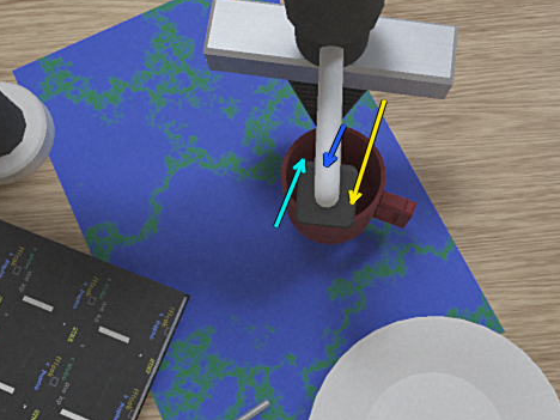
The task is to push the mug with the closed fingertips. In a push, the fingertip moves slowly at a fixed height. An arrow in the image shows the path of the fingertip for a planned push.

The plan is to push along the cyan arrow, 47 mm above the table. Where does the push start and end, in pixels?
From (276, 225) to (302, 160)

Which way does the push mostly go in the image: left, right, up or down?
up

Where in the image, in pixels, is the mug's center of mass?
(338, 192)

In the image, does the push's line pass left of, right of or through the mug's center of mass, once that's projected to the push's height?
Left of it

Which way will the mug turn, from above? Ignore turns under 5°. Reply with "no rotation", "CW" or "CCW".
CW
